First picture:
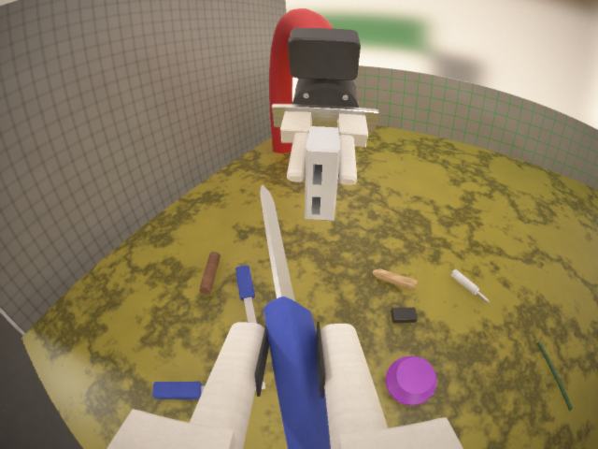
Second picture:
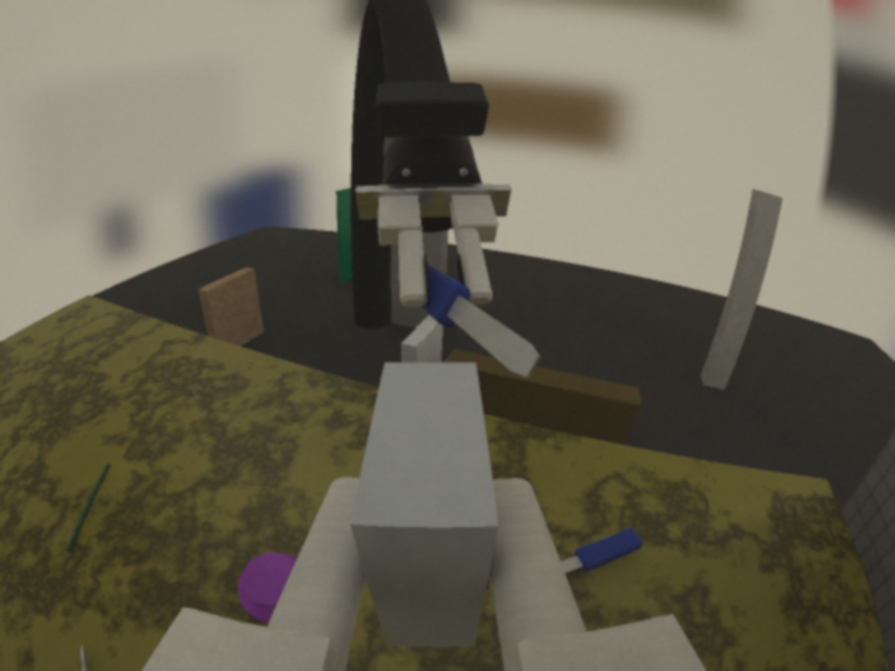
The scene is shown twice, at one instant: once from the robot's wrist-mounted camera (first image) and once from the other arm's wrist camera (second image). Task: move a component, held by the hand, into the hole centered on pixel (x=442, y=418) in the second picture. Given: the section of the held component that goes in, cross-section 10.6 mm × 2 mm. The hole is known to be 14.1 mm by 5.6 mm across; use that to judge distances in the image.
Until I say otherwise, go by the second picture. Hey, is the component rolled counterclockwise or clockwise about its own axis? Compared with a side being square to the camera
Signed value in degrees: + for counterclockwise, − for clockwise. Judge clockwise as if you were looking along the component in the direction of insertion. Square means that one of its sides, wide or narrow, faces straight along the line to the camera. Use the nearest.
-9.5
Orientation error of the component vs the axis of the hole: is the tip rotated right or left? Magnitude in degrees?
18.6° right
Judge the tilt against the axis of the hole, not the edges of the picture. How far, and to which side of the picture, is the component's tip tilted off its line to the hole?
18.6° to the right
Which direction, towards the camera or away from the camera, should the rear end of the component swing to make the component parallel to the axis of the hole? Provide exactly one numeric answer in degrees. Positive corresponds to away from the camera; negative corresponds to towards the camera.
-3.5
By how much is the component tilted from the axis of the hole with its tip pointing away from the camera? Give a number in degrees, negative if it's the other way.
-3.5
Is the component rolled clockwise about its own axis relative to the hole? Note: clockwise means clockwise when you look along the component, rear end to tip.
No
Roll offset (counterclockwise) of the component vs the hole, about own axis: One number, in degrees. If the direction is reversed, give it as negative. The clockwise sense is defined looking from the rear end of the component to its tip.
+30.9
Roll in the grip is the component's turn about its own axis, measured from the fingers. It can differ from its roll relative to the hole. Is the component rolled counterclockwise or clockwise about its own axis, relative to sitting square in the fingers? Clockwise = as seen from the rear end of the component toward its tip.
Counterclockwise
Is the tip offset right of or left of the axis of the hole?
Right
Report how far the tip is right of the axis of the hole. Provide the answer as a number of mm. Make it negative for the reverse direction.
+27.1
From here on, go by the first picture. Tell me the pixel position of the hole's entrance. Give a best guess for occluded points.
[317, 174]
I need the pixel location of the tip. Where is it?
[265, 189]
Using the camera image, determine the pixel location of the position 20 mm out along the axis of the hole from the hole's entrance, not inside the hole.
[315, 191]
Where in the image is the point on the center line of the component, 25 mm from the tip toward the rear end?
[271, 220]
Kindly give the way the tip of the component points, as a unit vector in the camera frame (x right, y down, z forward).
[-0.18, -0.70, 0.69]
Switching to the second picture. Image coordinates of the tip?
[533, 367]
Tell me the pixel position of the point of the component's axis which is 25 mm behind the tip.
[498, 339]
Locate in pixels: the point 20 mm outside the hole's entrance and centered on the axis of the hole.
[441, 374]
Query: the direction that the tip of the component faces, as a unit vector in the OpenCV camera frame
[0.30, 0.32, -0.90]
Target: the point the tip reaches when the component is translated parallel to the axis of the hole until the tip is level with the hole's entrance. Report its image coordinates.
[550, 412]
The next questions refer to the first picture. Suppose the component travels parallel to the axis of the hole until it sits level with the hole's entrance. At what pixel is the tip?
[273, 171]
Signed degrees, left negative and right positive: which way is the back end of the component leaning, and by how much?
+18.6°
